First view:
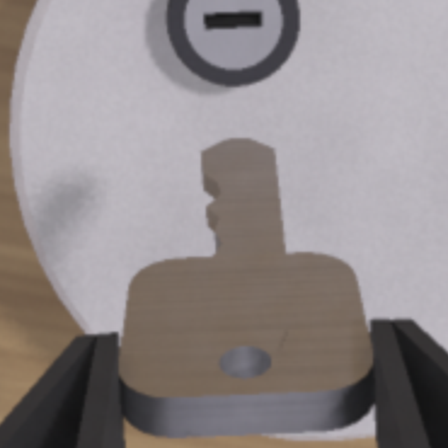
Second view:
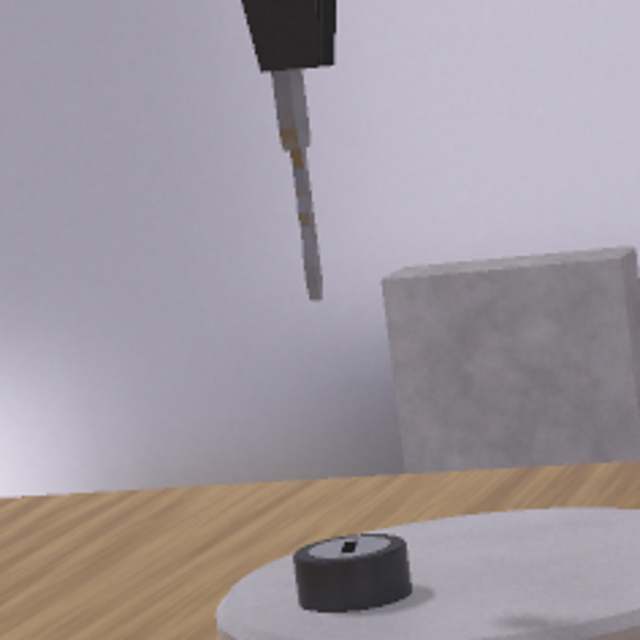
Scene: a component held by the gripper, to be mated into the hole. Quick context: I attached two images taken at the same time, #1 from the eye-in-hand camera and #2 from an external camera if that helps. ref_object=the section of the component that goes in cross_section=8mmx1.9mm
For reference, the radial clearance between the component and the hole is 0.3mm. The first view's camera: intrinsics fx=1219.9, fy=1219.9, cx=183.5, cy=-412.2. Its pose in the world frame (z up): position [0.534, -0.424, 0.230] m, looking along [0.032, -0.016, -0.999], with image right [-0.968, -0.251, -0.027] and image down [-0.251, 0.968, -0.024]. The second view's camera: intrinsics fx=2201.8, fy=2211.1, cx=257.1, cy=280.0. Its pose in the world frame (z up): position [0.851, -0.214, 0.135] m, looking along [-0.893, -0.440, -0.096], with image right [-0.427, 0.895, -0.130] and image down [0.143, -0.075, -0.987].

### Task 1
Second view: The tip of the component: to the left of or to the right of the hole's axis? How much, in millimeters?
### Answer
left, 0.1 mm
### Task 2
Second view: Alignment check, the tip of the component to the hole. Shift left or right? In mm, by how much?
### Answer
right, 0.1 mm
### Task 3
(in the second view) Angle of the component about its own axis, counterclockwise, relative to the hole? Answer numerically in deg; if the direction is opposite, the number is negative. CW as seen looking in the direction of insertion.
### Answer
0
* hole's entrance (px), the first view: (233, 20)
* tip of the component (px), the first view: (237, 147)
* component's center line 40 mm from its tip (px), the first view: (246, 373)
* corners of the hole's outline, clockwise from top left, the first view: (203, 13), (262, 10), (263, 27), (204, 29)
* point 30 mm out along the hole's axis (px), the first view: (236, 102)
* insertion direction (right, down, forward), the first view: [0.03, 0.02, 1.00]
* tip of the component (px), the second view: (316, 300)
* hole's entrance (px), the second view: (349, 547)
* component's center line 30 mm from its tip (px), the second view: (293, 121)
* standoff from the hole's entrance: 42.4 mm
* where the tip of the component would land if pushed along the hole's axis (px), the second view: (348, 547)
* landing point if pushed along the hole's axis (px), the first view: (232, 19)
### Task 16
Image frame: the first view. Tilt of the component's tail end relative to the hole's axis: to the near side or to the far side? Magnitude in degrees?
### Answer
0°
